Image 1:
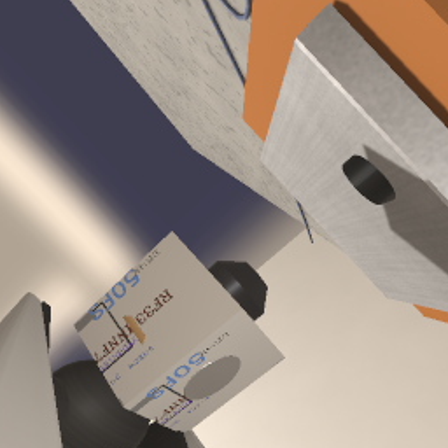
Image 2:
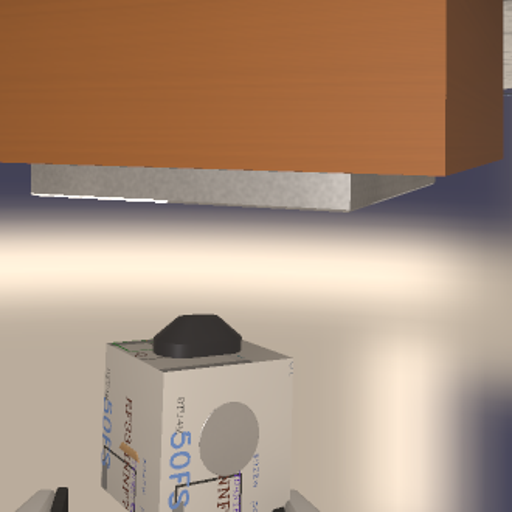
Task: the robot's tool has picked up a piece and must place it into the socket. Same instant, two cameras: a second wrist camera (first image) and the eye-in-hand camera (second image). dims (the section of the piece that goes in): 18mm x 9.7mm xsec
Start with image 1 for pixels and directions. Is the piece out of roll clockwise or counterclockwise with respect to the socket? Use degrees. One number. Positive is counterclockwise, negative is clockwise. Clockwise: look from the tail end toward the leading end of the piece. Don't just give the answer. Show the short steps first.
Across its leading end, its midline runs from (250, 267) to (264, 281)
Matched to the socket, that would run from (249, 266) to (264, 283)
So it's rolled about 34° counterclockwise
So: 34
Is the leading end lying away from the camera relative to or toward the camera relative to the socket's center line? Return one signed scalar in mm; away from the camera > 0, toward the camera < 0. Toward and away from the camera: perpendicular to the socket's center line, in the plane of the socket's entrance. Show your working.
Image 1: leading end at (257, 274), socket at (367, 181)
Image 2: leading end at (198, 316), socket at (195, 194)
Let g be the gap along the axis, d the offset away from image 1's camera, and s the offset downward in image 1
s ≈ 0.1 mm
In image 1 it looks 23.1 mm out along the axis: 0.97 g + 0.23 d = 23.1
In image 2 it looks 0.8 mm across the axis (right is positive): 0.46 d + 0.89 s = 0.8
Solving: g = 23.4 mm, d = 1.5 mm
So: 1.5
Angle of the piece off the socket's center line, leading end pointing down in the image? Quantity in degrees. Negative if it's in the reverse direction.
0
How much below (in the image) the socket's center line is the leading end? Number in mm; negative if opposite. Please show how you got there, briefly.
Leading end at (257, 274), socket at (367, 181)
Gap along the axis ≈ 23.4 mm
Pushed straight in, it lands at (365, 183)
Its miss has a component of 0.5 px down in the image
Scale that way ≈ 5.63 px/mm
Offset = 0.5 / 5.63 = 0.1 mm
So: 0.1
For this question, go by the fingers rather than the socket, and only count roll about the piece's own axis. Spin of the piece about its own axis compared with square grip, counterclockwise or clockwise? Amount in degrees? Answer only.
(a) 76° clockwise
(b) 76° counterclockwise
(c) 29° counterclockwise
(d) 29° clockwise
d
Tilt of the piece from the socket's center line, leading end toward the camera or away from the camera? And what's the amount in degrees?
3° away
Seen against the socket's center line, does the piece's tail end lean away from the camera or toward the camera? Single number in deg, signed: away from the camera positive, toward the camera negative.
-3
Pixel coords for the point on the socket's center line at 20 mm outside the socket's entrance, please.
(271, 261)
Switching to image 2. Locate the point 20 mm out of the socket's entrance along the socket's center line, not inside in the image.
(194, 300)
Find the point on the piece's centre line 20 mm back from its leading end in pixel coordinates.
(195, 423)
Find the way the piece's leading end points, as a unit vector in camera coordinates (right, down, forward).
[0.03, -1.00, 0.06]
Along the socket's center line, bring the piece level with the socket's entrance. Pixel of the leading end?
(200, 193)
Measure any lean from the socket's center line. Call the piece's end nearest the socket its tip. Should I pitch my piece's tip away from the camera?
No.
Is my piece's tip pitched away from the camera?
Yes.
